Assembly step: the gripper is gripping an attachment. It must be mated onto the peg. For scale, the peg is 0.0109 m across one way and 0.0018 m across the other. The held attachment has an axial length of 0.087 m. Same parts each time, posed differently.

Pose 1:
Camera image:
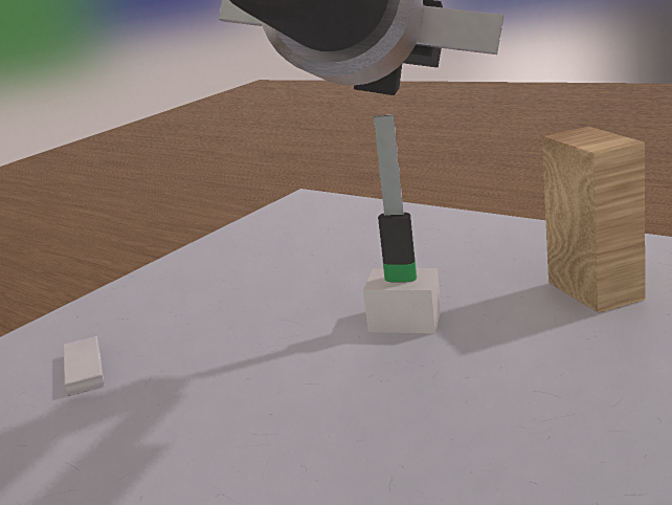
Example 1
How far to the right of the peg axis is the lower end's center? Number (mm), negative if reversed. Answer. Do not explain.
-2.3
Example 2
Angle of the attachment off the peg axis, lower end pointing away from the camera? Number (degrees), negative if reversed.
6.9
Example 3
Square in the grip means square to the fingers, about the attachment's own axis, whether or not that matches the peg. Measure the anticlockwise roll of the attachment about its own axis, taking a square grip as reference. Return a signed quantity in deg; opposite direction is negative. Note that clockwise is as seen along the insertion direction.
-2.8
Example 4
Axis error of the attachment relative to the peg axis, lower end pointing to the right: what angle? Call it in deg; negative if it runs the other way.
-11.8
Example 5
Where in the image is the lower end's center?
(376,89)
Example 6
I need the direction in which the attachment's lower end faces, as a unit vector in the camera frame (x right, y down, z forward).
[-0.04, 0.90, 0.44]

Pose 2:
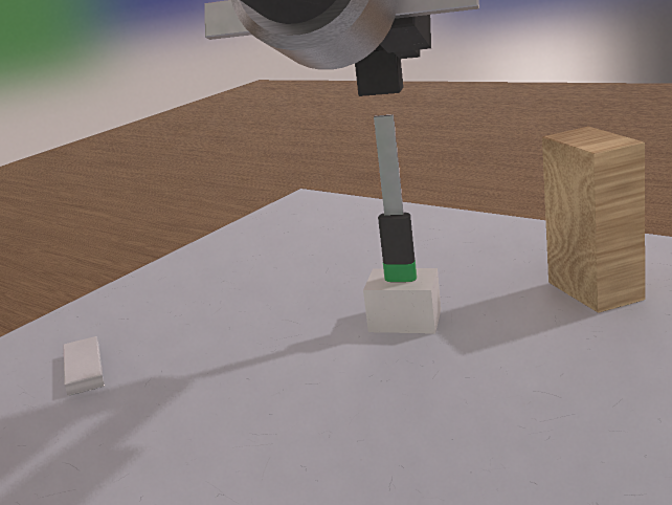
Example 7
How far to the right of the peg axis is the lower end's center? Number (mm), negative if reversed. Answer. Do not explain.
0.0
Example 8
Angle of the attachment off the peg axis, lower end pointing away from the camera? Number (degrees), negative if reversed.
0.0
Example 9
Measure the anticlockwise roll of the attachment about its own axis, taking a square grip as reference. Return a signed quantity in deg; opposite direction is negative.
0.0
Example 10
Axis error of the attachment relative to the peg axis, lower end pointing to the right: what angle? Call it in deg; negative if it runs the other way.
0.0
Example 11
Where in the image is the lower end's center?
(381,92)
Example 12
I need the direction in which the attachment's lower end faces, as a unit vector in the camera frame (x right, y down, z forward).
[0.15, 0.94, 0.30]

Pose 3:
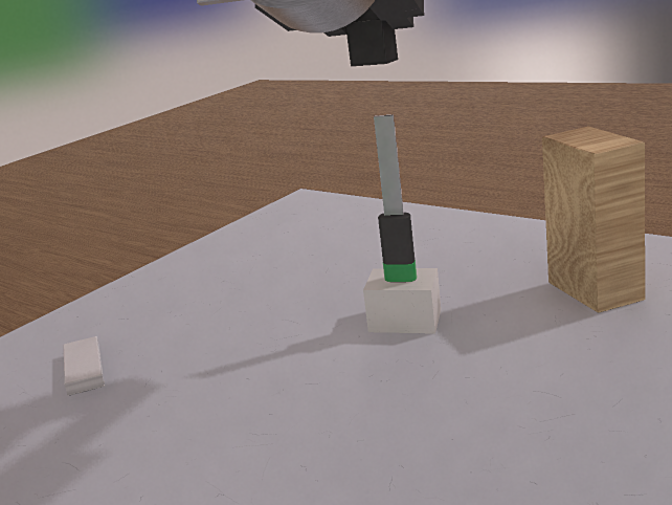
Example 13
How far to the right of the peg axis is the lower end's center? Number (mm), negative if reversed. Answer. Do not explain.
-2.0
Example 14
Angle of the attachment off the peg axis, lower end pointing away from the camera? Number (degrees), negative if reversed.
-2.7
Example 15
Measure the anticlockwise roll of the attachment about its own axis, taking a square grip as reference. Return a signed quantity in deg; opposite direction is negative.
-17.8
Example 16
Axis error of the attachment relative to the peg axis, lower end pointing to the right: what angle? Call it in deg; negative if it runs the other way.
0.7
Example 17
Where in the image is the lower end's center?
(374,63)
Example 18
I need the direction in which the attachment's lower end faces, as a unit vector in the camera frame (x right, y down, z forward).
[0.16, 0.95, 0.26]

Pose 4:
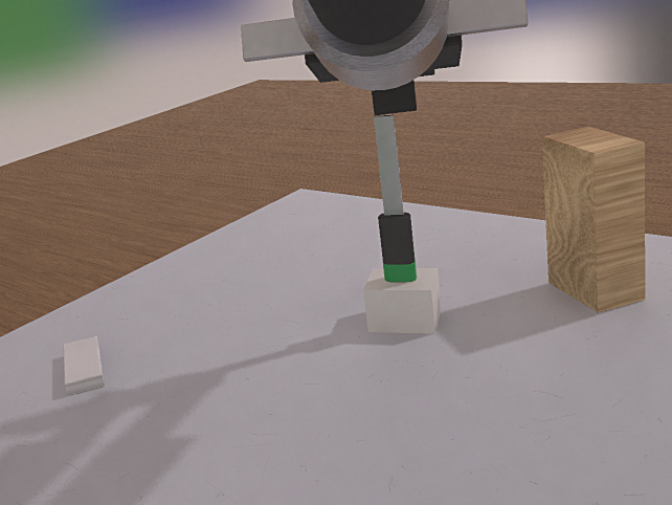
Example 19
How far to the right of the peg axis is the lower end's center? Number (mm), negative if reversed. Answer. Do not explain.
6.7
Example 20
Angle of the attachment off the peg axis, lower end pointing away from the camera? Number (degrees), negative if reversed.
-0.2
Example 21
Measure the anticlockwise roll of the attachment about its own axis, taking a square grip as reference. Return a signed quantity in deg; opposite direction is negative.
0.0
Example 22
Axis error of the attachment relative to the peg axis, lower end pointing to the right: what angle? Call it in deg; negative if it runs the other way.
0.7
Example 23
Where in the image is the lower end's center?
(395,110)
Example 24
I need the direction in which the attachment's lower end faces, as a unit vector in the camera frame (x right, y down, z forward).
[0.16, 0.94, 0.30]
